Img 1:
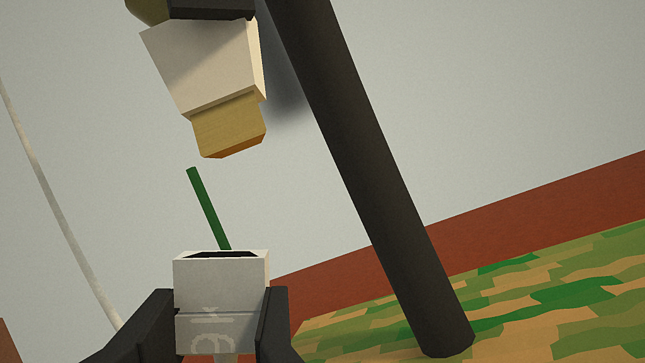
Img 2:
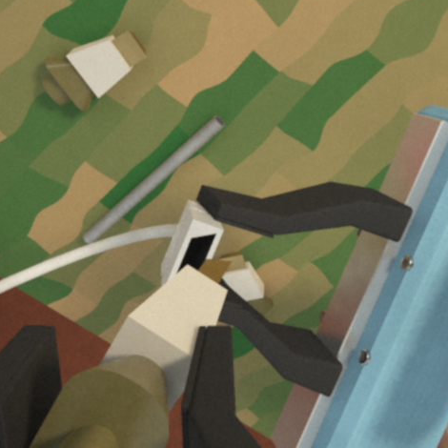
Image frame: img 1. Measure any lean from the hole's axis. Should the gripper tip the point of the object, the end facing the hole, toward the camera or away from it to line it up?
Away from it
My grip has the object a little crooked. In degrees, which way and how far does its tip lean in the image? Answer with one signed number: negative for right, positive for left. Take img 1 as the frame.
-13°
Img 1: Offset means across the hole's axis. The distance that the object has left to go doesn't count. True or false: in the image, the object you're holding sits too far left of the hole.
False
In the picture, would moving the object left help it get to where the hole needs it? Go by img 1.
Yes
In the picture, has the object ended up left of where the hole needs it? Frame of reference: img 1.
No
